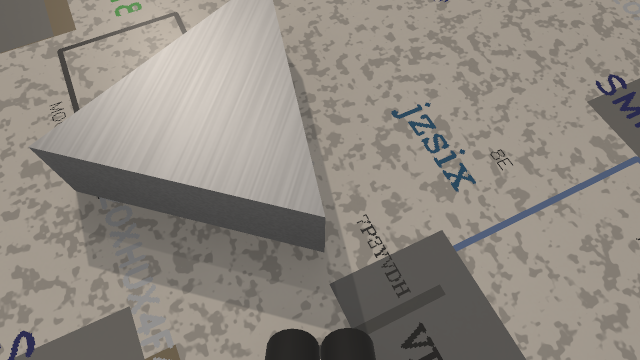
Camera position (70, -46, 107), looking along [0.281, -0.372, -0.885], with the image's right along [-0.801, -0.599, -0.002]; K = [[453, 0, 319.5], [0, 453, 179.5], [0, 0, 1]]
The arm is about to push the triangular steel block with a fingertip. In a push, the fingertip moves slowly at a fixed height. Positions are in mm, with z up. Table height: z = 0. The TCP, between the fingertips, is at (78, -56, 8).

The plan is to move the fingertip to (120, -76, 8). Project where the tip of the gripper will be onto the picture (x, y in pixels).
(232, 170)

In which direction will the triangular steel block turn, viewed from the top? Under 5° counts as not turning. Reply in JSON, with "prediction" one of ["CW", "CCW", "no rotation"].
{"prediction": "CCW"}
